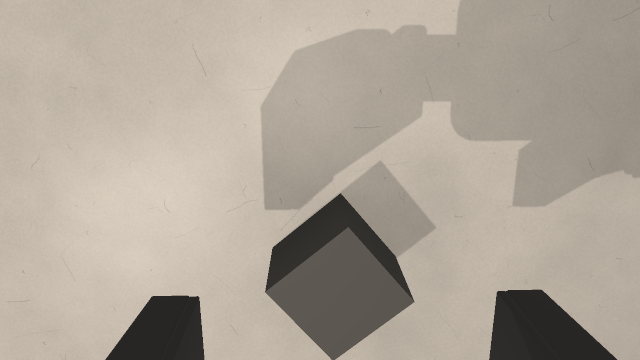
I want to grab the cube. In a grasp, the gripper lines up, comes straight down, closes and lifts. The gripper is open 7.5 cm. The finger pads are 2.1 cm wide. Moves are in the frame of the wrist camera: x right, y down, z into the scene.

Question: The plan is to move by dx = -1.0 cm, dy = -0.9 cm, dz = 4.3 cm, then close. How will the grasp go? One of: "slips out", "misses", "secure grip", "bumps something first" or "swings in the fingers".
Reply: secure grip

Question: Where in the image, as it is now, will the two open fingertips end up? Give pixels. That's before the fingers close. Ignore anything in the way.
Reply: (204, 264) and (419, 261)
